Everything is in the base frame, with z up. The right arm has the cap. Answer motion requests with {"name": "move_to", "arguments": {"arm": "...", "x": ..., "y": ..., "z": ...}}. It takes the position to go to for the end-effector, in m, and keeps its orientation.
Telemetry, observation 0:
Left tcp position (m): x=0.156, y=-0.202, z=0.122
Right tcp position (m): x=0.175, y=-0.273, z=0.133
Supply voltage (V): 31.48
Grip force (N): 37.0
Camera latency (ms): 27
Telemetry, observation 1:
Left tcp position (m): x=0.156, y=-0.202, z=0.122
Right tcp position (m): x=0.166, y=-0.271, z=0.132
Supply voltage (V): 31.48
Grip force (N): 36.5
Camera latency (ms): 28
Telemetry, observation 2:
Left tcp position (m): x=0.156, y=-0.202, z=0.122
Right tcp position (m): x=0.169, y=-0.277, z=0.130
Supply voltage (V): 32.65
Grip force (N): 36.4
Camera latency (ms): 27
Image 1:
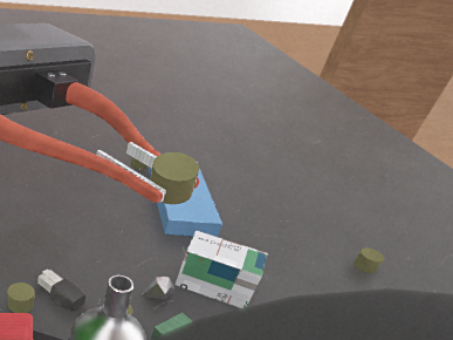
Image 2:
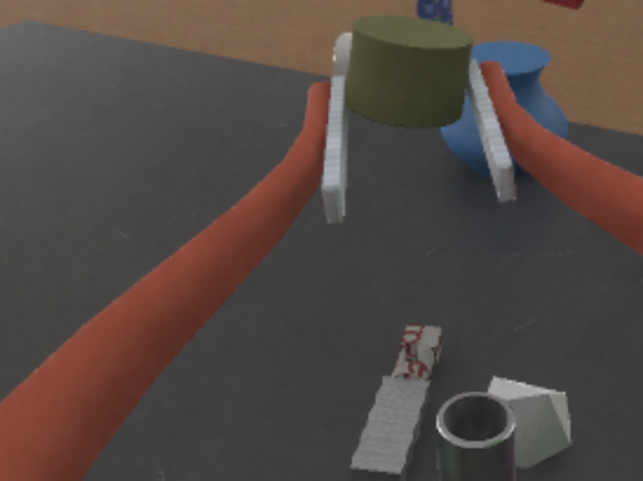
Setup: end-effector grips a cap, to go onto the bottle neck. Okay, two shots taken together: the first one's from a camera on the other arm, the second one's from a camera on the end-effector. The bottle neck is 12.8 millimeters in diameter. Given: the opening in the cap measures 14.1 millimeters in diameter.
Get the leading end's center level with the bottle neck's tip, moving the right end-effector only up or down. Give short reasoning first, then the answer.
Now at x=0.169, y=-0.277, z=0.130
Move by x=0.000, y=0.000, z=-0.052
x: 0.169 + 0.000 = 0.169
y: -0.277 + 0.000 = -0.277
z: 0.130 - 0.052 = 0.078
Answer: {"name": "move_to", "arguments": {"arm": "right", "x": 0.169, "y": -0.277, "z": 0.078}}
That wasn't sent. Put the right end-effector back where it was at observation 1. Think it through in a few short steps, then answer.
Now at x=0.169, y=-0.277, z=0.130
Move by x=-0.003, y=0.006, z=0.002
x: 0.169 - 0.003 = 0.166
y: -0.277 + 0.006 = -0.271
z: 0.130 + 0.002 = 0.132
Answer: {"name": "move_to", "arguments": {"arm": "right", "x": 0.166, "y": -0.271, "z": 0.132}}
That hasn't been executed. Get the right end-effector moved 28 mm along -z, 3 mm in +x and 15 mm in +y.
{"name": "move_to", "arguments": {"arm": "right", "x": 0.172, "y": -0.262, "z": 0.102}}
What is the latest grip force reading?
36.4 N
